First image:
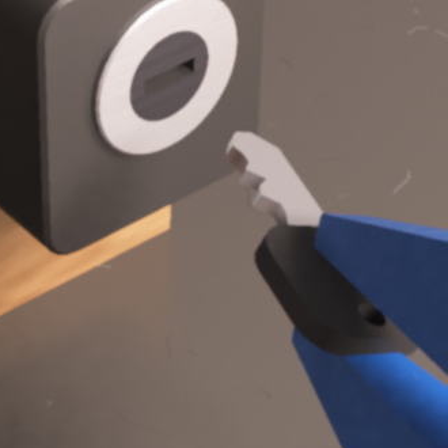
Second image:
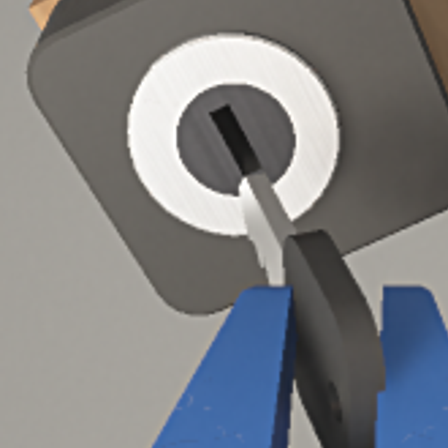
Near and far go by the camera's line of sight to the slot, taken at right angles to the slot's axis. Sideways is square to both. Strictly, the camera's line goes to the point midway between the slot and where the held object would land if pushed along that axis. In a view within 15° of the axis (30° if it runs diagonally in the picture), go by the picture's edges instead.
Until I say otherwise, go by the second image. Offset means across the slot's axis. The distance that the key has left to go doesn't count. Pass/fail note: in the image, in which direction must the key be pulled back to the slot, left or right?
Left
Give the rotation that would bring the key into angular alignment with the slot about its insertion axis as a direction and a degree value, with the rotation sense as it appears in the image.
anticlockwise 23 deg
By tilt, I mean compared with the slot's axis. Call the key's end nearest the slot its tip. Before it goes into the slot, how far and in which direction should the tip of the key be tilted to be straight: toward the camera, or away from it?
9° away from the camera
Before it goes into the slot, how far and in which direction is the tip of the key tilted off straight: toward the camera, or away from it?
9° toward the camera
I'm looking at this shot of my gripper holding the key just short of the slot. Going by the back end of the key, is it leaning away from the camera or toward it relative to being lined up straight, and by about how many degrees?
Away from the camera, 9°
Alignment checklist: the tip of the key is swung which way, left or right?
left
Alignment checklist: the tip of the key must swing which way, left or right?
right
